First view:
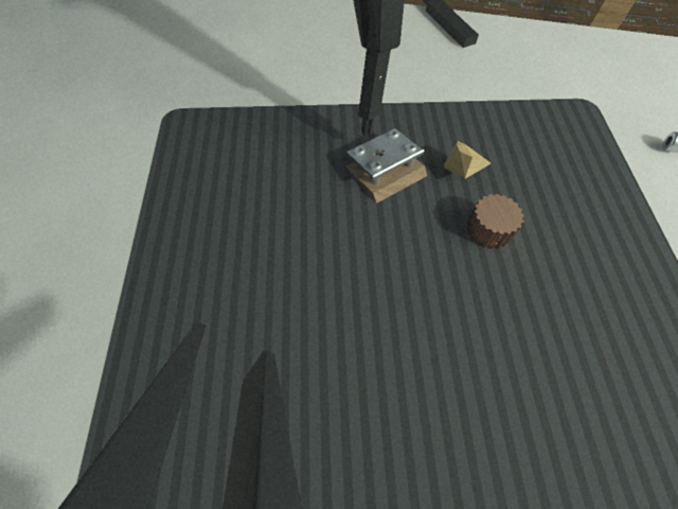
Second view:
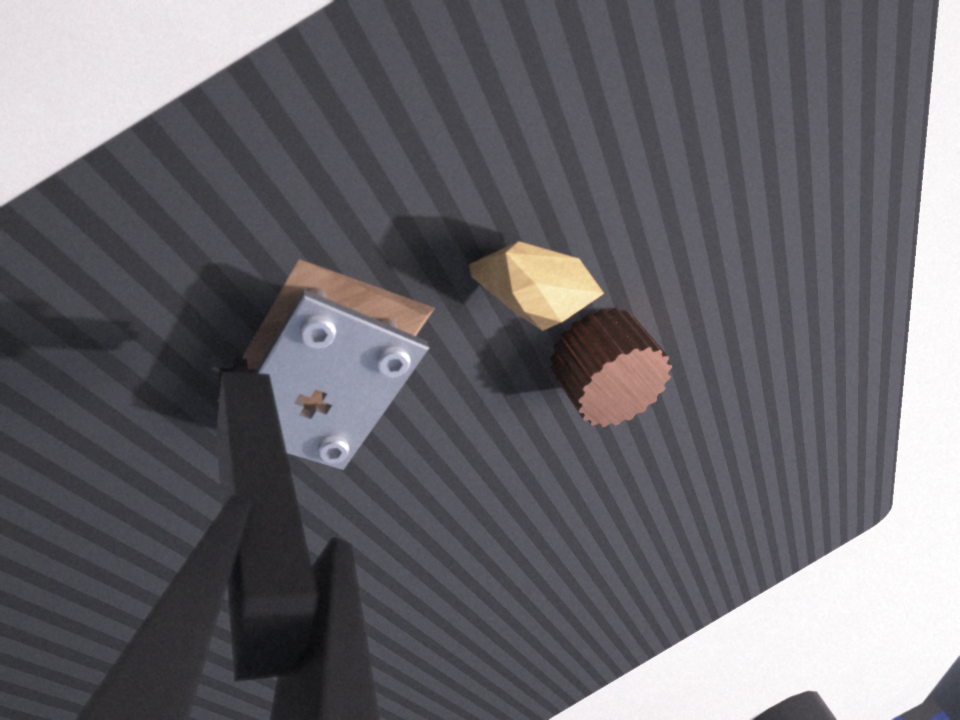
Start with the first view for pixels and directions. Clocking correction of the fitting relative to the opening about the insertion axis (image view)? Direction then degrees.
CW 18.5 deg
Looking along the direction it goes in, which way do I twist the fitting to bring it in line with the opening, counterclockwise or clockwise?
Twist it 18.5° clockwise.
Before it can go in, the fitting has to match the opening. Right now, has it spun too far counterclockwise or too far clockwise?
counterclockwise
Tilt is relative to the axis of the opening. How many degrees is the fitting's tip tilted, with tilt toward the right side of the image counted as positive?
-9.0°
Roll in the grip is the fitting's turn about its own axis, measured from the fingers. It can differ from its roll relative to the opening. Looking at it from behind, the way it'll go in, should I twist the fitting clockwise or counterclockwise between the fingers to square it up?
clockwise
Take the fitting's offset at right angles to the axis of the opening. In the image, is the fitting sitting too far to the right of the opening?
No
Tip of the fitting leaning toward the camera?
Yes
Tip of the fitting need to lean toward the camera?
No
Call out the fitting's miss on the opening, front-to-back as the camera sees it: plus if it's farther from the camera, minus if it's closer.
+16 mm
